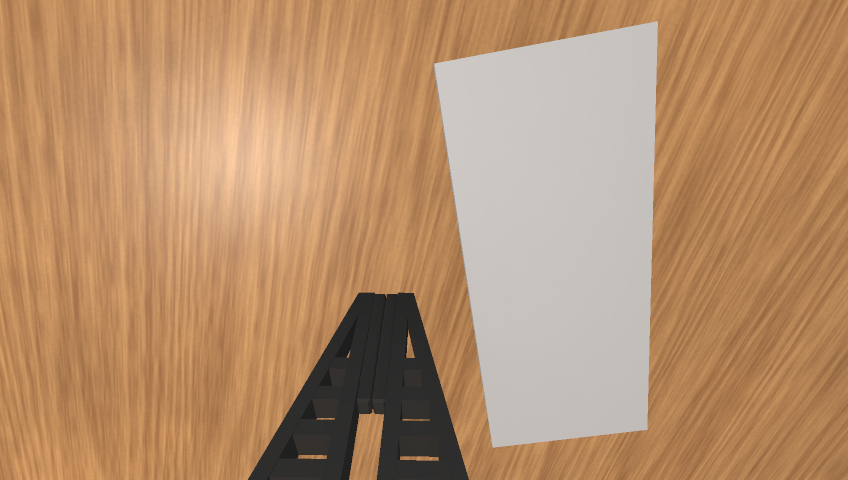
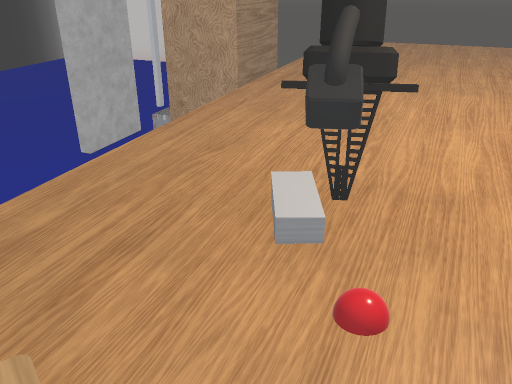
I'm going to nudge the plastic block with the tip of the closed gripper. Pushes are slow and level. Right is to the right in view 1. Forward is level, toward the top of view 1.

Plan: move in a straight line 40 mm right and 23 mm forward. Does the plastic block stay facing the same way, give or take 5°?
No.

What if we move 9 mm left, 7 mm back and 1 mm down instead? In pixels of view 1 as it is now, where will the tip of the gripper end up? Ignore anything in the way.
(352, 320)

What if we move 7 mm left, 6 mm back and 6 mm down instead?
(360, 307)
